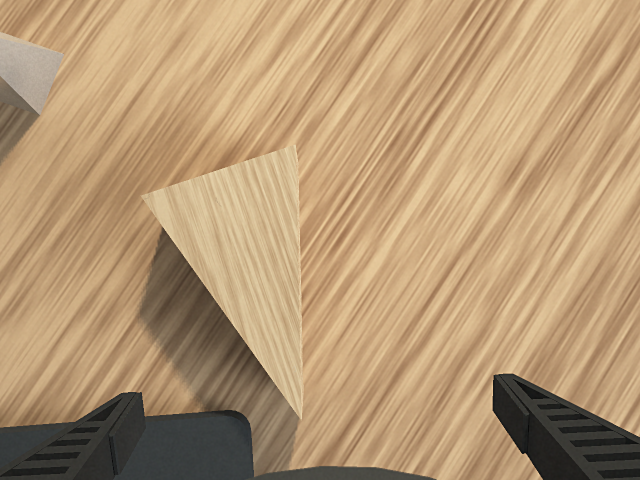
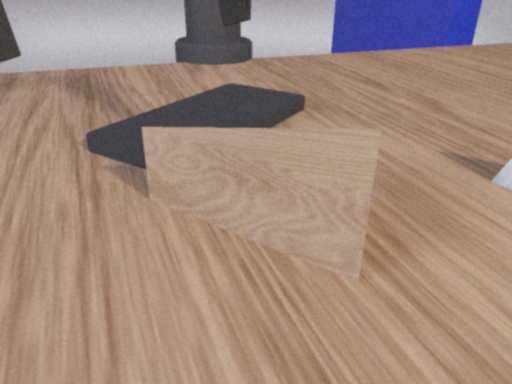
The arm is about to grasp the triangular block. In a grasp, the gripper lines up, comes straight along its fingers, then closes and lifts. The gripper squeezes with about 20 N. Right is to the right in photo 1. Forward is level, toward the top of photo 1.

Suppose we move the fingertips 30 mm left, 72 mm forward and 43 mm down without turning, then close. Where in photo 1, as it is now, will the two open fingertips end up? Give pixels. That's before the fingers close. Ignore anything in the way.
[105, 186] and [369, 175]

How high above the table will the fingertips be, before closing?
31 mm

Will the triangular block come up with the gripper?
Yes.
